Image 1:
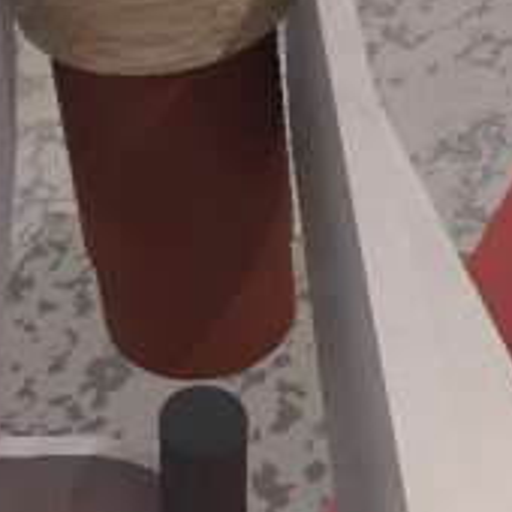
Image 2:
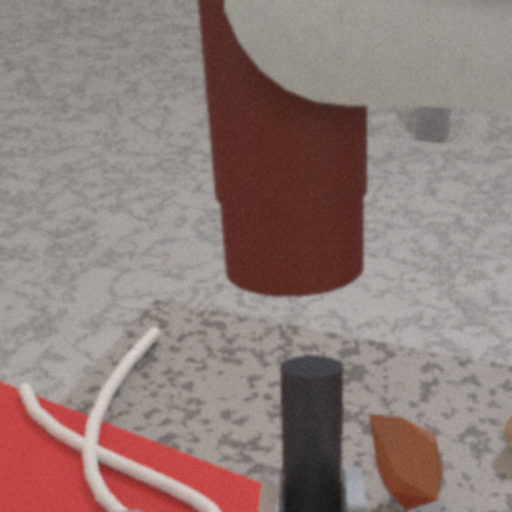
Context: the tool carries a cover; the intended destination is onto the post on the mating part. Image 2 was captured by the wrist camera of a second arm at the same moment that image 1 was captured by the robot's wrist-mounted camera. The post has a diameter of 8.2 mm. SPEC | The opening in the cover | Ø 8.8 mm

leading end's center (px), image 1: (200, 309)
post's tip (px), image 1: (203, 420)
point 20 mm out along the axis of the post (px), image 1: (201, 264)
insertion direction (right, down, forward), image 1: [0.04, 0.82, 0.56]
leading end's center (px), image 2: (294, 271)
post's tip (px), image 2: (311, 366)
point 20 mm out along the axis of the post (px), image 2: (310, 208)
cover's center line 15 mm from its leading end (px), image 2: (289, 145)
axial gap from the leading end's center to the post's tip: 12 mm
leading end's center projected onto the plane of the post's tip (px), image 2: (296, 367)
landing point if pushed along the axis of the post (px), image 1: (200, 403)
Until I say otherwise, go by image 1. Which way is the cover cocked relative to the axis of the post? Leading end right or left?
right
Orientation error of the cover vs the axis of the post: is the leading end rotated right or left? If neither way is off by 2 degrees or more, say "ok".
right
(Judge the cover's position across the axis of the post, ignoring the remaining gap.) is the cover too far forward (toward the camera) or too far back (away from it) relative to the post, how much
too far back, 2 mm
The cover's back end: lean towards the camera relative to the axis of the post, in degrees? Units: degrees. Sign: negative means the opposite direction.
-1.4
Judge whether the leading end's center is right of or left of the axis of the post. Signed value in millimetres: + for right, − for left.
0
